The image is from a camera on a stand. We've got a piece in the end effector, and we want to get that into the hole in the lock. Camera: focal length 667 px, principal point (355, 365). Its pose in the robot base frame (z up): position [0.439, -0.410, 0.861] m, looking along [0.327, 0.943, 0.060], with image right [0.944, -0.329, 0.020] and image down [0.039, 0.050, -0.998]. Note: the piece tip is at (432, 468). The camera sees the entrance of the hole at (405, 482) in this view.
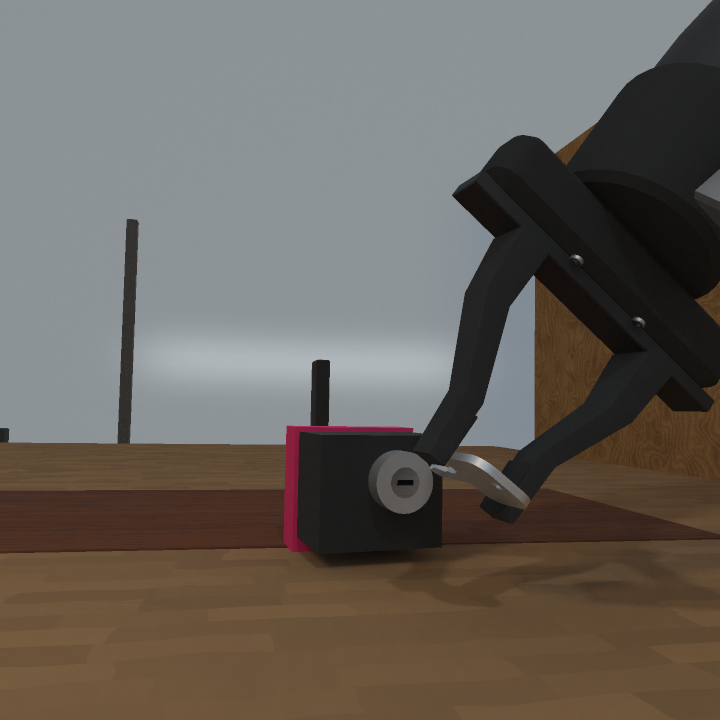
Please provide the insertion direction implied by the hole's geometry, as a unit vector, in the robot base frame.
[0.00, 1.00, 0.00]
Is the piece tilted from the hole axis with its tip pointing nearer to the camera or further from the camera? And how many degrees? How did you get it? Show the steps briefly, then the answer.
Tip at (432, 468)
50 mm back along its center line: (501, 483)
If it were straight, that would be at (501, 483)
The difference has a component of 0.0 px nearer to the camera
At about 2.78 px/mm, that's 0.0 / 2.78 = 0.0 mm
Its rear end leans asin(0.0 / 50) = 0° that way
Answer: 0°
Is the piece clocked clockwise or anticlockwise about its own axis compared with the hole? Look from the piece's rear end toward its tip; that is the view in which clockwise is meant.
Clockwise
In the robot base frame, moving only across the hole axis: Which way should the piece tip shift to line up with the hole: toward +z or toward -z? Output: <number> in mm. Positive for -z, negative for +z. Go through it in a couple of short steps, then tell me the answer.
Move toward the bottom of the picture ≈ 8.3 mm, along [-0.24, 0.00, -0.97]
Move further from the camera ≈ 2.0 mm, along [0.97, 0.00, -0.24]
z: 8.3 × -0.97 + 2.0 × -0.24 = -8.5 mm
Answer: +8.5
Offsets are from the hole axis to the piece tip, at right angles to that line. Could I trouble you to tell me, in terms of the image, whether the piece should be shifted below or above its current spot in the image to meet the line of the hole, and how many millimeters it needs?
Below, 8.3 mm
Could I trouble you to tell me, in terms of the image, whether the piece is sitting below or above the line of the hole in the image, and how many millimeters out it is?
Above, 8.3 mm
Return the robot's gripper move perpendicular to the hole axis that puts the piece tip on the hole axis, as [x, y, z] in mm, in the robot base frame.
[0.0, 0.0, -8.6]
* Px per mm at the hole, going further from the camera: 2.2
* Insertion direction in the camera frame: [-0.33, 0.05, 0.94]
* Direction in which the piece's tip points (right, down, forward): [-0.33, 0.05, 0.94]
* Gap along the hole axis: 25.8 mm
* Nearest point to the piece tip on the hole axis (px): (432, 490)
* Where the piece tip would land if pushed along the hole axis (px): (405, 462)
